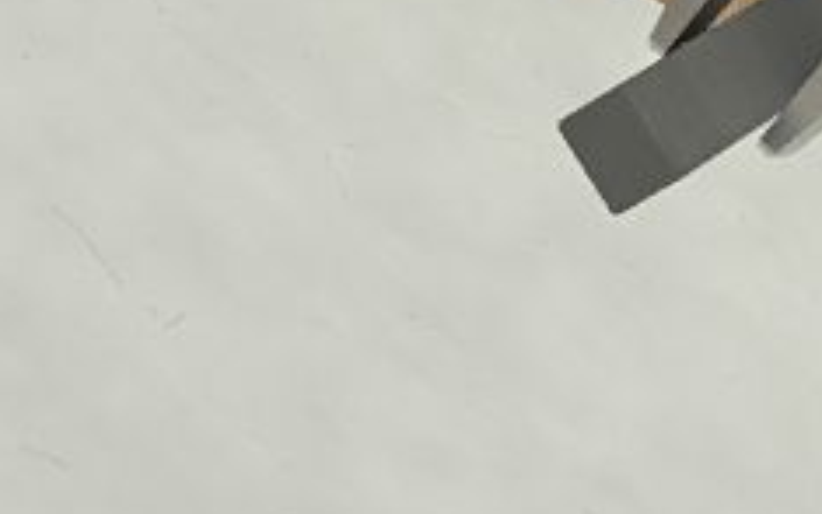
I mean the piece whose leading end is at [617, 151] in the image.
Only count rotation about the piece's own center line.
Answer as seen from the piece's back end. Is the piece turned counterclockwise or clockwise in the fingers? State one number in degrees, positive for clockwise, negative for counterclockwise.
-20

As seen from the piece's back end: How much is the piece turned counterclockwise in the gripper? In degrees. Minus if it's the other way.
20
